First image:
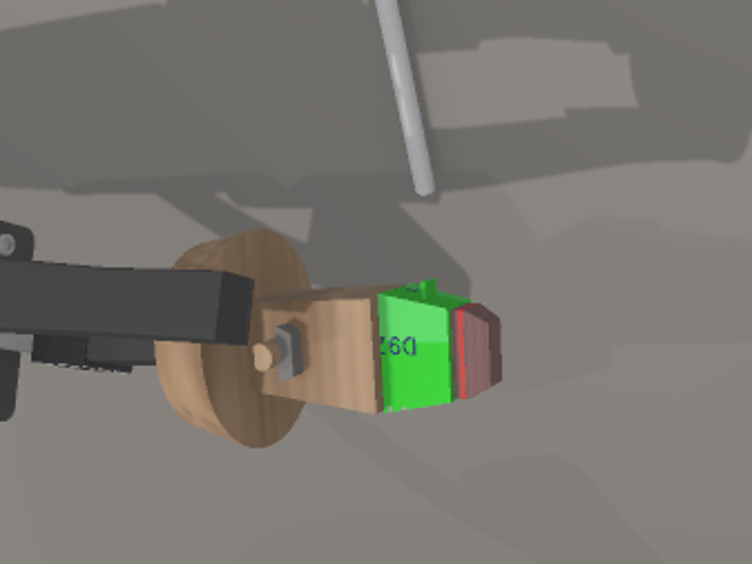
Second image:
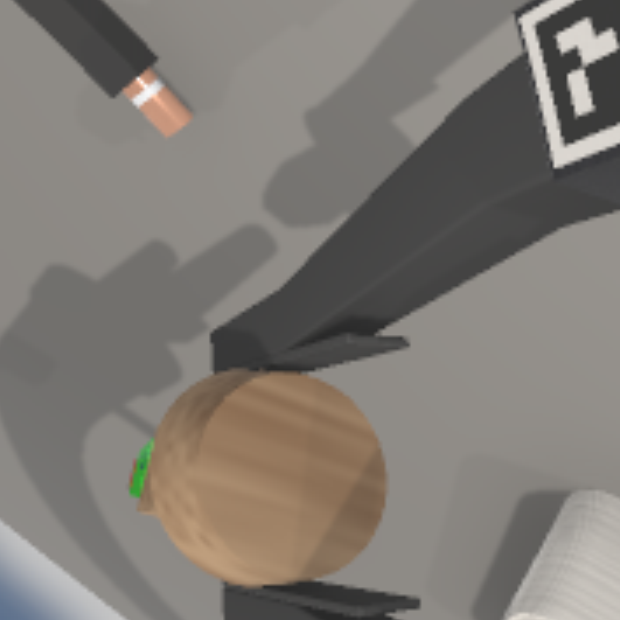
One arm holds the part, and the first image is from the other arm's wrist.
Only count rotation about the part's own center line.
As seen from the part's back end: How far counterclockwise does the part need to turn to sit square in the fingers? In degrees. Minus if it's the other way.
18
